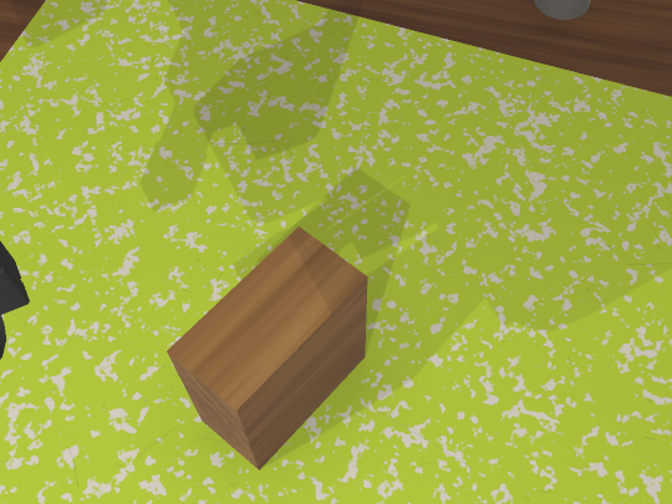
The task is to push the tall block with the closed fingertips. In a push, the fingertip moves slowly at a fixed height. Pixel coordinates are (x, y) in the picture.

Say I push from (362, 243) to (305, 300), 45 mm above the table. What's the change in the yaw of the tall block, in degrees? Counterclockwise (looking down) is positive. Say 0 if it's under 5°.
0
